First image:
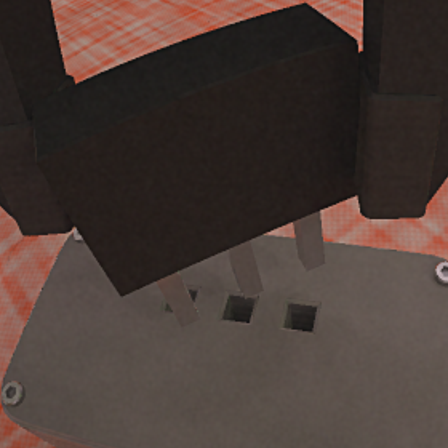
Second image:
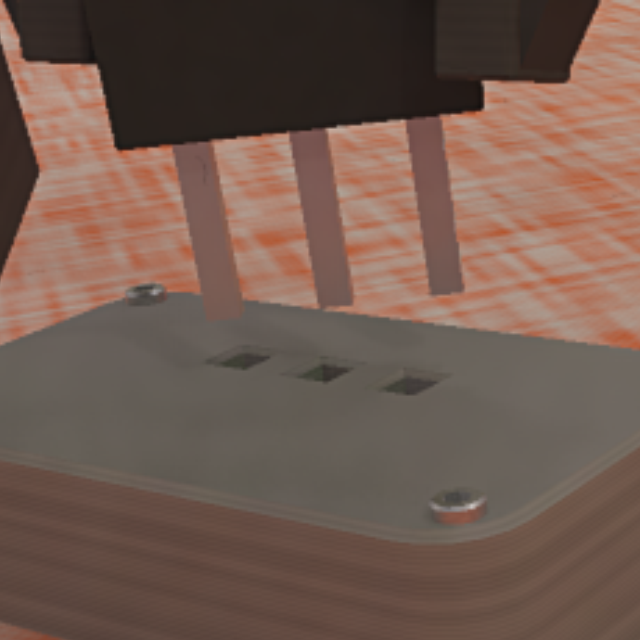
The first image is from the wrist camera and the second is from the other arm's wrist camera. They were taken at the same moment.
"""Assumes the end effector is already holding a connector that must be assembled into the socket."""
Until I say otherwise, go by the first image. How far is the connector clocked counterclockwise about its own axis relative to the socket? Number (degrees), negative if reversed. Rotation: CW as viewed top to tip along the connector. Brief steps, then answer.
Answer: Across its tip, its midline runs from (178, 319) to (320, 256)
Matched to the socket, that would run from (179, 280) to (328, 295)
So it's rolled about 36° counterclockwise
Answer: 36
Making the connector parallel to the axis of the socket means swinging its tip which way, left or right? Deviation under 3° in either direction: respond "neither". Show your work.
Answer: Tip at (250, 287)
30 mm back along its center line: (211, 158)
If it were straight, that would be at (218, 163)
The difference has a component of 5.6 px left
At about 7.7 px/mm, that's 5.6 / 7.7 = 0.7 mm
Its top leans asin(0.7 / 30) = 1° that way, so its tip points right
Answer: neither
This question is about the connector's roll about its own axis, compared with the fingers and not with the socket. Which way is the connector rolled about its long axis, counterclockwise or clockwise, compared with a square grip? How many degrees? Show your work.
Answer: Across its tip, its midline runs from (178, 319) to (320, 256)
Square in the fingers, that would run from (175, 293) to (329, 281)
So it's rolled about 24° counterclockwise
Answer: 24° counterclockwise
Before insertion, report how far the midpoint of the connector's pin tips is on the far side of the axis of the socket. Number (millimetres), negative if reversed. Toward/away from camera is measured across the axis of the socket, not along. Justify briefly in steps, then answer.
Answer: The first image: tip at (250, 287), socket at (238, 306)
The second image: tip at (336, 303), socket at (323, 368)
Let g be the gap along the axis, d the offset away from the first image's camera, and s the offset to the right in the first image
s ≈ 3.1 mm
In the first image it looks 2.6 mm out along the axis: 0.53 g + 0.85 d - 0.03 s = 2.6
In the second image it looks 6.7 mm out along the axis: 0.95 g + 0.3 d - 0.08 s = 6.7
Solving: g = 7.9 mm, d = -1.7 mm
Answer: -1.7
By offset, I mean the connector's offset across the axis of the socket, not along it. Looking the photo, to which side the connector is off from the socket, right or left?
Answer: Right
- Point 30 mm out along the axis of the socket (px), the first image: (205, 201)
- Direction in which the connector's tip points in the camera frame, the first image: [0.10, 0.54, 0.84]
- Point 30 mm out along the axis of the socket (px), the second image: (278, 90)
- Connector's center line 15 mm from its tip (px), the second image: (313, 161)
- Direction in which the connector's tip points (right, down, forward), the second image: [0.10, 0.90, 0.43]
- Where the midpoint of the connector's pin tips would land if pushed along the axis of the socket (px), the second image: (347, 372)
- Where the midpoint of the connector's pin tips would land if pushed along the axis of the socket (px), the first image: (256, 309)
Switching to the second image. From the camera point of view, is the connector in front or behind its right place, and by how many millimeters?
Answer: In front, 2.5 mm
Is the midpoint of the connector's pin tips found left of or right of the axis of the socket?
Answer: Right
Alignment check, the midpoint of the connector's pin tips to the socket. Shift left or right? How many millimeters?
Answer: 2.6 mm left
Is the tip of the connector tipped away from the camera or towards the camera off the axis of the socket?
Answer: Towards
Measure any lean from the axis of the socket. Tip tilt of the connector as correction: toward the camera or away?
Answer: As correction, the tip should be tilted 3° away from the camera.
